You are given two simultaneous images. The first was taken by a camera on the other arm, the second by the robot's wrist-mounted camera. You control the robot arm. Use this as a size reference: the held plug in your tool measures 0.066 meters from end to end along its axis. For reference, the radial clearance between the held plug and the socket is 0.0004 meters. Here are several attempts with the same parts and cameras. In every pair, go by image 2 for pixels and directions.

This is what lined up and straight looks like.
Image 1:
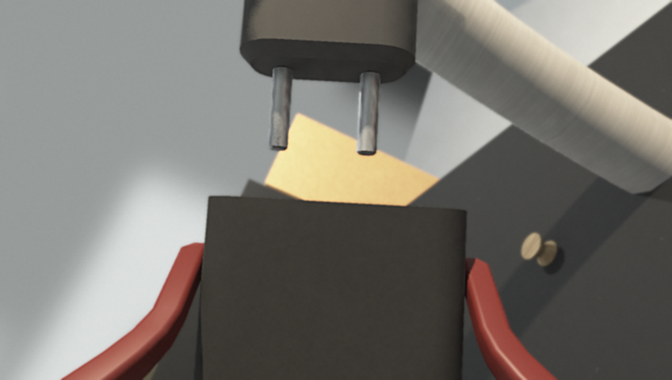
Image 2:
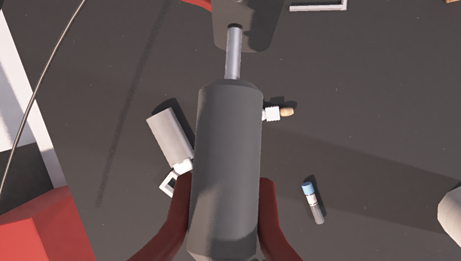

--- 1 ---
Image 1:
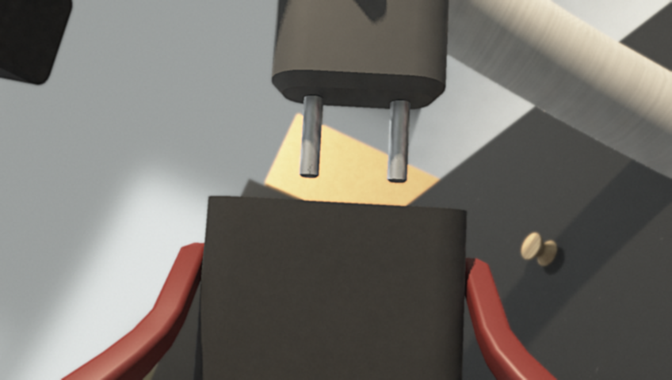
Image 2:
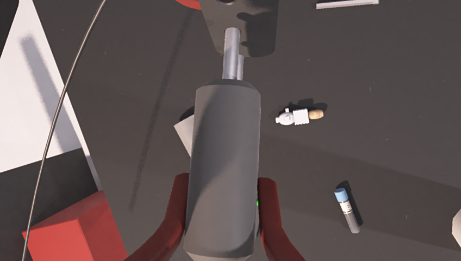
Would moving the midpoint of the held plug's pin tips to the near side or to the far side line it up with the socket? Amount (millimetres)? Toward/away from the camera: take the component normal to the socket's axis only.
Near side, 6.7 mm
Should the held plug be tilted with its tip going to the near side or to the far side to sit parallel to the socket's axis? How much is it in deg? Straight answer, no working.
0°
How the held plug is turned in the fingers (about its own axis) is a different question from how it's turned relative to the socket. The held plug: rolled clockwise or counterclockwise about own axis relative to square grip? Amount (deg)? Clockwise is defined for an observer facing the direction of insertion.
Counterclockwise, 7°
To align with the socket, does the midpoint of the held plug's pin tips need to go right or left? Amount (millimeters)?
Left, 2.4 mm
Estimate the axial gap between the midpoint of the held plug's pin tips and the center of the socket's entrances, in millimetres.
5.5 mm

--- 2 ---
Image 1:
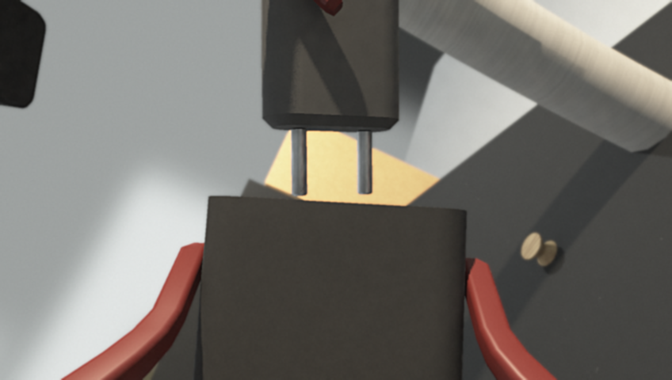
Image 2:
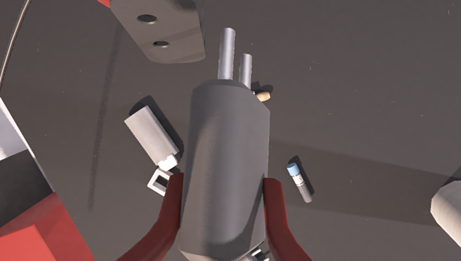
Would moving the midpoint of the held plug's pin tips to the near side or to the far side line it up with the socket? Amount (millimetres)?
Near side, 0.6 mm
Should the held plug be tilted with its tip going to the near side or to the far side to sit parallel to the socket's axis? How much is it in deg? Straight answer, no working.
Near side, 3°
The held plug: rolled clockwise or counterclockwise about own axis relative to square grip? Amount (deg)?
Counterclockwise, 21°
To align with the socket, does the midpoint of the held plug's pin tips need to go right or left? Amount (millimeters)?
Left, 26.8 mm
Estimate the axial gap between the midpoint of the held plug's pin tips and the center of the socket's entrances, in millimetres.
4.1 mm
